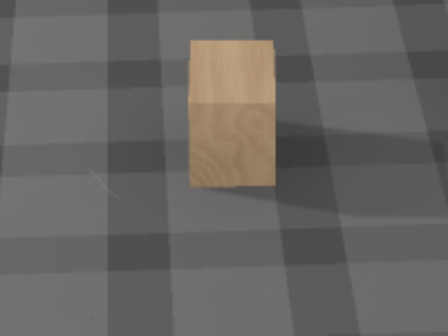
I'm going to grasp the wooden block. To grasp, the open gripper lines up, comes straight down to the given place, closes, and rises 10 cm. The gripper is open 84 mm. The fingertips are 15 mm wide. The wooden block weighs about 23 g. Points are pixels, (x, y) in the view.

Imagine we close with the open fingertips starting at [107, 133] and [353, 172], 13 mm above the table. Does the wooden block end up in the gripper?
Yes
